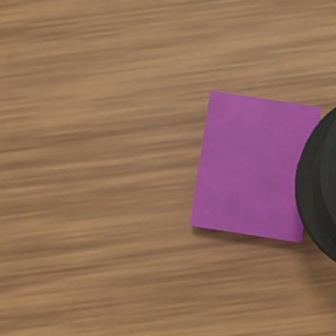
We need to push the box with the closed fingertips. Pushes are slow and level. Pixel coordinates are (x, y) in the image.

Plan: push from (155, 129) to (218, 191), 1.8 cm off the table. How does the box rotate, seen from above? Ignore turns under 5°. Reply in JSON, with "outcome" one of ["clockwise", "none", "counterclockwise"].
{"outcome": "counterclockwise"}
